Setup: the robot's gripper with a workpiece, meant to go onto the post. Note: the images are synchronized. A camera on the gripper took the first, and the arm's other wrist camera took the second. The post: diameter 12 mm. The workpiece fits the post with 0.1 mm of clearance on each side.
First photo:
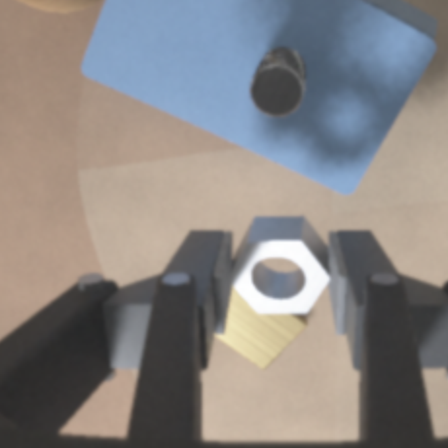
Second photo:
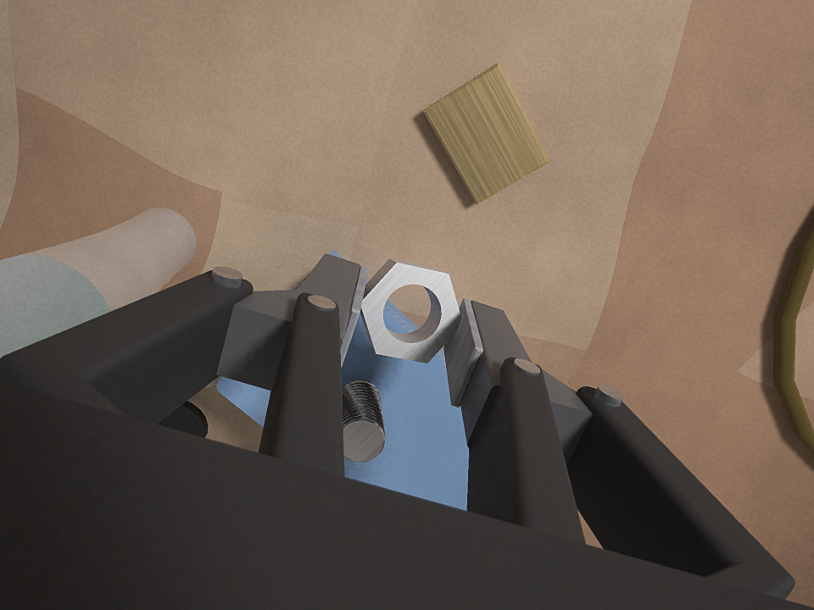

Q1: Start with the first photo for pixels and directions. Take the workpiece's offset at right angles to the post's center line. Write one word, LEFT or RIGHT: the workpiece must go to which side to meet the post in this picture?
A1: LEFT

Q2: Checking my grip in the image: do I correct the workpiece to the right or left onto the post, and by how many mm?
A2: Left, 6.6 mm

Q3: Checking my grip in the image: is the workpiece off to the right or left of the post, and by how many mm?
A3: Right, 6.6 mm

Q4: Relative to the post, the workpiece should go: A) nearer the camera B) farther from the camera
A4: A

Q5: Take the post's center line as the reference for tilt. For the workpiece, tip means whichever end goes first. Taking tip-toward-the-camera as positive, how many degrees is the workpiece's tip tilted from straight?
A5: 8 degrees

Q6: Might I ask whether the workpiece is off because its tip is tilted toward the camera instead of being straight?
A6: Yes

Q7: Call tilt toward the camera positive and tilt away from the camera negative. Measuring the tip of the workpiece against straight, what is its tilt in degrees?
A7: +8°
